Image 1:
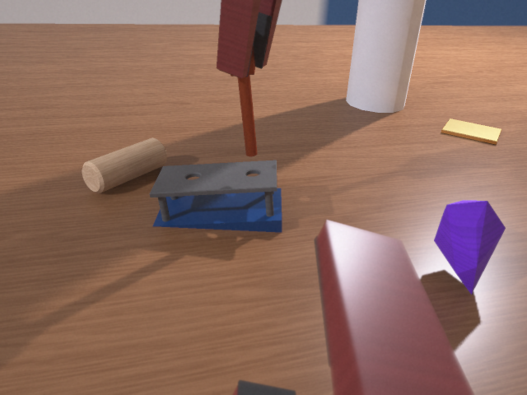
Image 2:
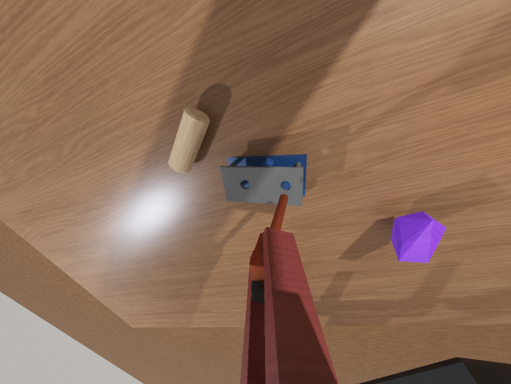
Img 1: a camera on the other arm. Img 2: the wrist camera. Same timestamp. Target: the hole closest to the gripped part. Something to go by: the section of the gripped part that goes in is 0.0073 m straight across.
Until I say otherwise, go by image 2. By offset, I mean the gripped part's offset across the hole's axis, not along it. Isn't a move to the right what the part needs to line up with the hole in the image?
No
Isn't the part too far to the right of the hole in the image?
Yes
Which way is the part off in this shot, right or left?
It's off to the right.
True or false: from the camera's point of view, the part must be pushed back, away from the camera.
False
